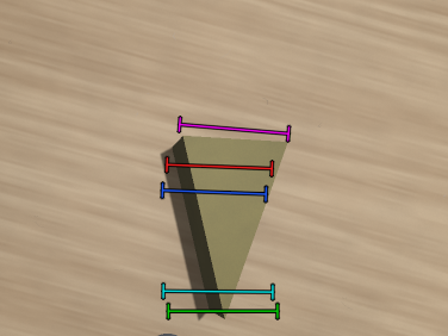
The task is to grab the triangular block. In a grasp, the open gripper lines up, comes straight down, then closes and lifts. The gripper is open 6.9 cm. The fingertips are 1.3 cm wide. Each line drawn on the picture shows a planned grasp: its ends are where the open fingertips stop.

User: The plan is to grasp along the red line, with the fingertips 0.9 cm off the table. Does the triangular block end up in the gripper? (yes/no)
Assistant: yes
